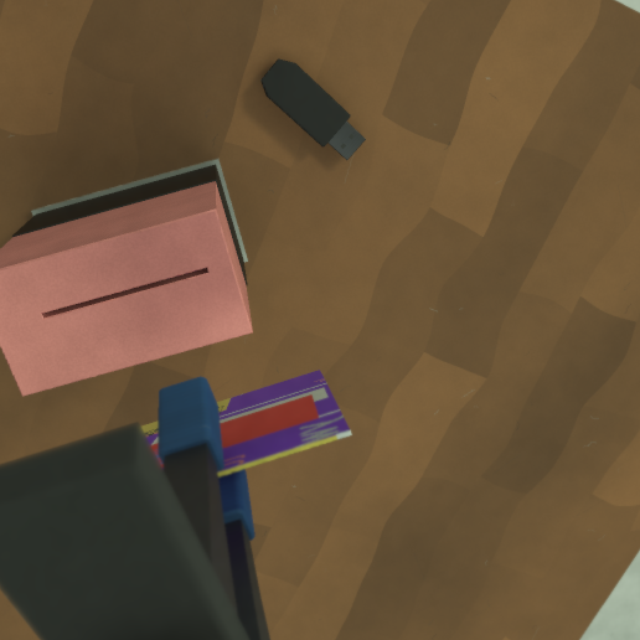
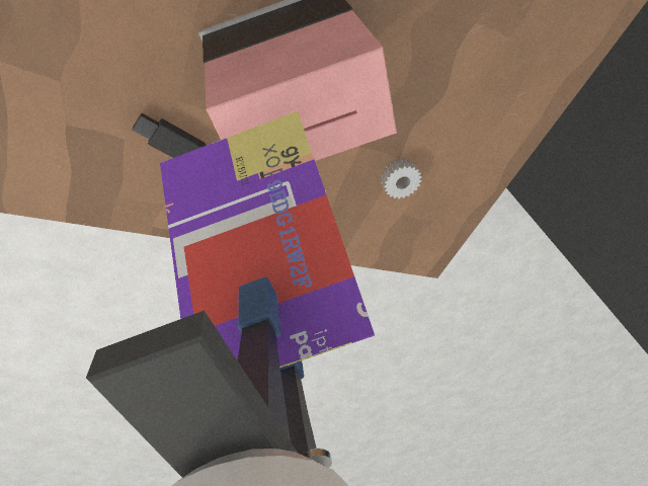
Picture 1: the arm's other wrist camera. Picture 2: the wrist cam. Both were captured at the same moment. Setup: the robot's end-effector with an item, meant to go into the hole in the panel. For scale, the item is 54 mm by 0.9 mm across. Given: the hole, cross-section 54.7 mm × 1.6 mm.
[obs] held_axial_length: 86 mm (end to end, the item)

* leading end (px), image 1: (230, 399)
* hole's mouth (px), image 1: (125, 293)
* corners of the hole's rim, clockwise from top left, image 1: (43, 313), (204, 268), (205, 273), (45, 317)
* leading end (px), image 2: (228, 137)
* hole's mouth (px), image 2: (301, 131)
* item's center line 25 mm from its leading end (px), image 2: (241, 191)
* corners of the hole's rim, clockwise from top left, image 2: (246, 148), (355, 111), (356, 114), (247, 151)
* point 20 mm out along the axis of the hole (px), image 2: (308, 154)
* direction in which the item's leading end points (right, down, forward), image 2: [-0.27, -0.84, 0.47]
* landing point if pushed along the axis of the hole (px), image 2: (224, 94)
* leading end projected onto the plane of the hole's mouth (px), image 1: (227, 350)
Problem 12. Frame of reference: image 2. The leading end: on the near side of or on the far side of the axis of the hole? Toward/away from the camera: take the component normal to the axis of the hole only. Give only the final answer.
near side
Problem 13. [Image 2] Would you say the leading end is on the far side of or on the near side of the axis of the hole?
near side
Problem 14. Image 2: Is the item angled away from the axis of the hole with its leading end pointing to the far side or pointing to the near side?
near side
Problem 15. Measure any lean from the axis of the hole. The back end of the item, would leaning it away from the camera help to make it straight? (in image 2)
No
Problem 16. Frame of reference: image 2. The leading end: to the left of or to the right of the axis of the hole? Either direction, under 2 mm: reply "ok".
left
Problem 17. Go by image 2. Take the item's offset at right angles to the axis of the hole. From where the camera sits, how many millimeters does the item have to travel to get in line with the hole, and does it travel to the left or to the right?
29.4 mm, to the right
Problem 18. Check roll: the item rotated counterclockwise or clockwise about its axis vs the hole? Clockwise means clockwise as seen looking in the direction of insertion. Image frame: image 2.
counterclockwise
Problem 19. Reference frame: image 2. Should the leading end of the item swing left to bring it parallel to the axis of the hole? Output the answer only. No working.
no
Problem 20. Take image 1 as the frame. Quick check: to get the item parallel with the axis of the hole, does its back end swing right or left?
right
